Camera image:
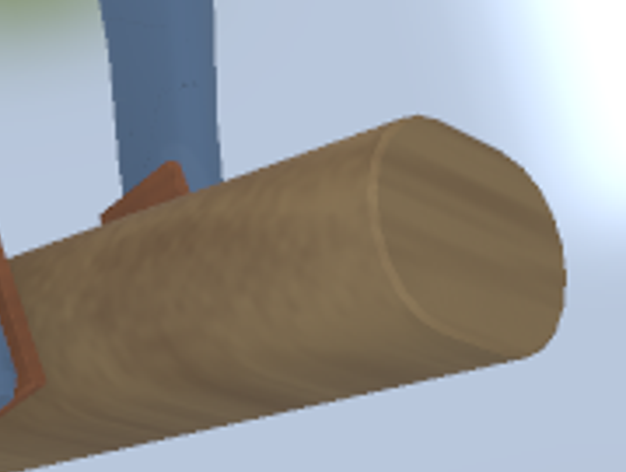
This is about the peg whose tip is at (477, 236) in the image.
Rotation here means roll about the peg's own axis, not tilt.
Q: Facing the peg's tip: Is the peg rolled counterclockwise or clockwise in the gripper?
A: Clockwise
